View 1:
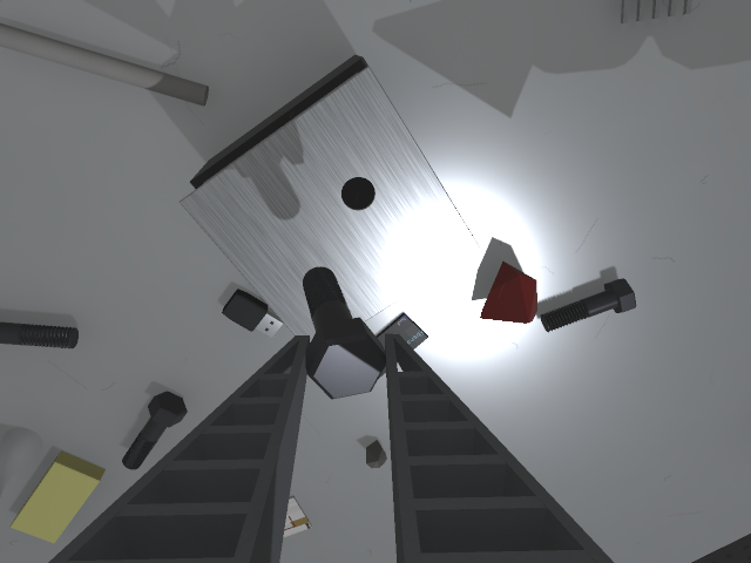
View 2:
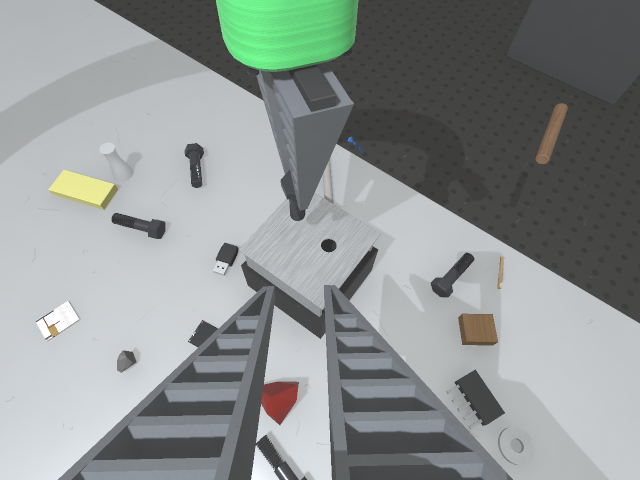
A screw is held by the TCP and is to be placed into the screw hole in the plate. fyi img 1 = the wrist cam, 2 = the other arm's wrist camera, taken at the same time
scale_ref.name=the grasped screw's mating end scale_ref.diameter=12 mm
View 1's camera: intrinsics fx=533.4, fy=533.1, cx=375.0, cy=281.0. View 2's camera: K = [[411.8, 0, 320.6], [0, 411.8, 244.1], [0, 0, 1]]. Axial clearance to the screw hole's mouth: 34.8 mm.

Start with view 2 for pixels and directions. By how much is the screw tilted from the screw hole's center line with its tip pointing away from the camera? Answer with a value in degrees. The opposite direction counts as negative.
8
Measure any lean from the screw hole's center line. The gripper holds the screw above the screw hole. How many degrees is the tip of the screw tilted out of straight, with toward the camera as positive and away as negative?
-8°
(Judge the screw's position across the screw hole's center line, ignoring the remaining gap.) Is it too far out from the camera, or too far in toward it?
Too far out from the camera, 7.8 mm.
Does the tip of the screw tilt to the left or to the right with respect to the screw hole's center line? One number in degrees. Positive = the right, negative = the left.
-1
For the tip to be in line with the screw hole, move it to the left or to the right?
right
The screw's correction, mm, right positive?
25.6 mm
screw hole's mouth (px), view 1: (358, 193)
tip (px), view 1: (319, 281)
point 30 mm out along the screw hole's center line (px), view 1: (365, 216)
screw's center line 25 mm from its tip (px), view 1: (331, 316)
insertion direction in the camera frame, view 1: [-0.11, -0.41, 0.91]
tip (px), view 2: (297, 214)
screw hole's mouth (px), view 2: (328, 245)
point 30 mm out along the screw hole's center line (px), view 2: (330, 227)
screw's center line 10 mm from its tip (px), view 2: (297, 208)
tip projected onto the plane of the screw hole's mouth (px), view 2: (298, 236)
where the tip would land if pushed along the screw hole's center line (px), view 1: (318, 246)
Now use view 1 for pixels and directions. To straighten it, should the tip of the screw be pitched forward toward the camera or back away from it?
The tip should be pitched back away from the camera.
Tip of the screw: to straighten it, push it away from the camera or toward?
Away
